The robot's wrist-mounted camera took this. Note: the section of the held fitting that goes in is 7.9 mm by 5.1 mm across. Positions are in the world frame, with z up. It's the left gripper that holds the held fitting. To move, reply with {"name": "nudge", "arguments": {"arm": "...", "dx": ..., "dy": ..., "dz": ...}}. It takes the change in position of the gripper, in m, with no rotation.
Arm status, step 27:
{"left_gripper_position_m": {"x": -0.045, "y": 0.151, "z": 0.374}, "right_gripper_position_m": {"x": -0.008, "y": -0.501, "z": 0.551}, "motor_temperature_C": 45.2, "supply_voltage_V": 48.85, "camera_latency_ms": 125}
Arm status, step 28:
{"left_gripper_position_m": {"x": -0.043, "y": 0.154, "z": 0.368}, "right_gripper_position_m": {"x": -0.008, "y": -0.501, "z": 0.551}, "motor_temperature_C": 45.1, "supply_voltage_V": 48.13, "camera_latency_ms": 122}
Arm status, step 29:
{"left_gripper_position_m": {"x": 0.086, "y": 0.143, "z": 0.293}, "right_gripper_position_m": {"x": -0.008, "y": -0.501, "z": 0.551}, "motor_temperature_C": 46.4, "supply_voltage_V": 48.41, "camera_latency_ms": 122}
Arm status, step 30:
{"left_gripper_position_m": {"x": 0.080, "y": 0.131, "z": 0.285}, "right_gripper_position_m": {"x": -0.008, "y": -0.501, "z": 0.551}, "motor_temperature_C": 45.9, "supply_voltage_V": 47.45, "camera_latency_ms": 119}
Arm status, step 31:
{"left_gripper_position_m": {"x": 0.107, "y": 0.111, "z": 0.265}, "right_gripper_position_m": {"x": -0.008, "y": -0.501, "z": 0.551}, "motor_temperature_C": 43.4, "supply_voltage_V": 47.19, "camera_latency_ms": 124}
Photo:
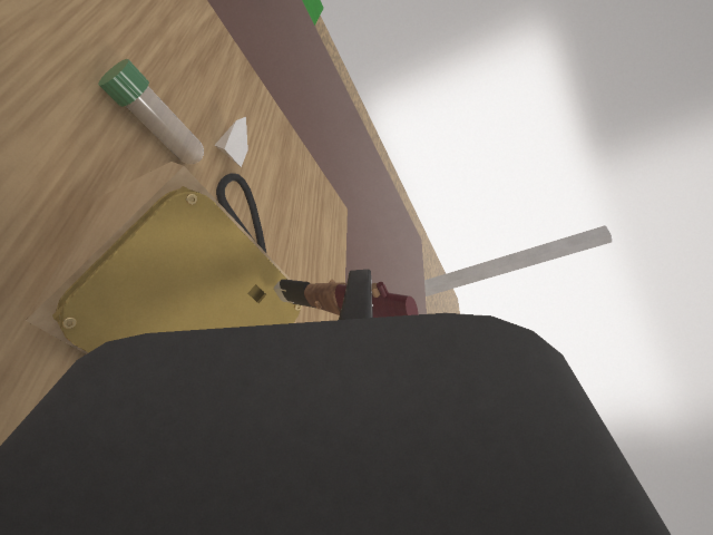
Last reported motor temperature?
43.4 C
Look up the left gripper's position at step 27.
{"x": -0.045, "y": 0.151, "z": 0.374}
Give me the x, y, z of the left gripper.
{"x": 0.107, "y": 0.111, "z": 0.265}
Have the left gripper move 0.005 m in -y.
{"name": "nudge", "arguments": {"arm": "left", "dx": 0.000, "dy": -0.005, "dz": 0.000}}
